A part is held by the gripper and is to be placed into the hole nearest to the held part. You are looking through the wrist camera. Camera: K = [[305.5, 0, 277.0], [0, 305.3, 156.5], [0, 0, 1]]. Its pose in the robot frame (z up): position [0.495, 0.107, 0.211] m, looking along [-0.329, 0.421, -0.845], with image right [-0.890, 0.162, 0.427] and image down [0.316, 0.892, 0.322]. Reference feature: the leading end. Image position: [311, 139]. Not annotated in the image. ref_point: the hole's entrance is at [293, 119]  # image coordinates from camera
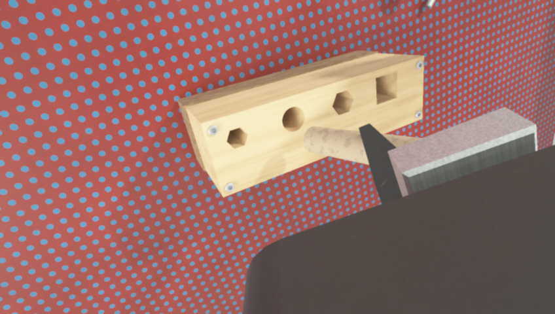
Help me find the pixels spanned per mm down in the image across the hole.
1.6

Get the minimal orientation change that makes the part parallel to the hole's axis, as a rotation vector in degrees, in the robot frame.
[-6, 11, 0]

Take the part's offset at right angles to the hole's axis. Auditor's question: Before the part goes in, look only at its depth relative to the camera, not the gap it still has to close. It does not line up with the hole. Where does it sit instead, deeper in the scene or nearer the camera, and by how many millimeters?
Deeper in the scene, 5.8 mm

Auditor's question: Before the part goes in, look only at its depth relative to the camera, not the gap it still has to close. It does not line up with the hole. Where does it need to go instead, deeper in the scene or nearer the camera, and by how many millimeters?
Nearer the camera, 5.8 mm

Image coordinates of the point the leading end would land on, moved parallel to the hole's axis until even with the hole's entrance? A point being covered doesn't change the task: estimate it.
[296, 131]

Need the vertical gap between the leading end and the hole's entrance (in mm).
18.4

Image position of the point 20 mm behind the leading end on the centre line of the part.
[335, 142]

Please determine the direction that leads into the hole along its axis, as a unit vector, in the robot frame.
[0.00, 0.00, -1.00]

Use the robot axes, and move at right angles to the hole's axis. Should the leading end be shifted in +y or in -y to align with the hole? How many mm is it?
8.4 mm -y

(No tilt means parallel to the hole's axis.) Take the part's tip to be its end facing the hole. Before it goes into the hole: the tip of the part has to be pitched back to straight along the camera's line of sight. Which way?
Away from the lens

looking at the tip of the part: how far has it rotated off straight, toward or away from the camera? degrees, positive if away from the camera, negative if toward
-5°

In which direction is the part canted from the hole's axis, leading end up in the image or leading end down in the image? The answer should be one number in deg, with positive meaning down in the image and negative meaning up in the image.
12

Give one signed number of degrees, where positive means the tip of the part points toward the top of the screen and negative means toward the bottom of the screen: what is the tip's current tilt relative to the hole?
-12

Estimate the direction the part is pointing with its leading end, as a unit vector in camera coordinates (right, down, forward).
[-0.57, -0.15, 0.81]
